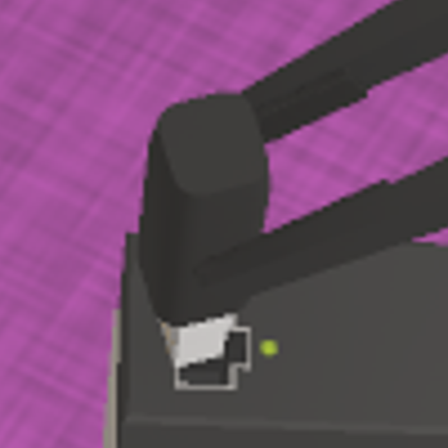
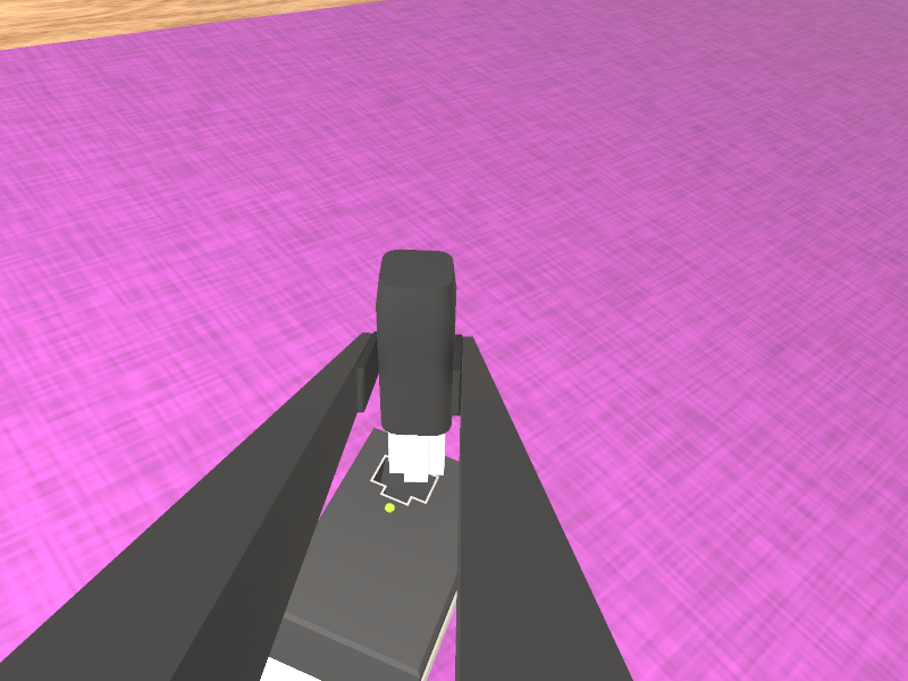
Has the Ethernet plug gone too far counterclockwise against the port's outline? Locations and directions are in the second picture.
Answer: Yes

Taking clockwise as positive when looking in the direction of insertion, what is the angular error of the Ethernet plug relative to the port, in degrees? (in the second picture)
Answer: -17.7°

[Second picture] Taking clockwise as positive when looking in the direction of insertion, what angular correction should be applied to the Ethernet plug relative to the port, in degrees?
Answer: 17.7°

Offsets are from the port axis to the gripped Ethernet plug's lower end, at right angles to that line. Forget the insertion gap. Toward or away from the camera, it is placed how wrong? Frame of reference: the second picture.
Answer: Too far away from the camera

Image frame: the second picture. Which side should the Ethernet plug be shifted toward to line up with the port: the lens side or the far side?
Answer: the lens side

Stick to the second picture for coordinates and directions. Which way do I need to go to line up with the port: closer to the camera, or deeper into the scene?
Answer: Closer to the camera.

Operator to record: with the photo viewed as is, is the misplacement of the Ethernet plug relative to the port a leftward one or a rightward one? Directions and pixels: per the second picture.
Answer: Rightward

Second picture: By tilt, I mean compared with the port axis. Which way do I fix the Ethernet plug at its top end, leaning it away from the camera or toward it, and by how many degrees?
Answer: Toward the camera, 2.0°

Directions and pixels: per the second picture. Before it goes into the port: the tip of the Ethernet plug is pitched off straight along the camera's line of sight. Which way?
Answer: Toward the lens

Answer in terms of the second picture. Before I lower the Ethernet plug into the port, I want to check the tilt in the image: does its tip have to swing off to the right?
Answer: No
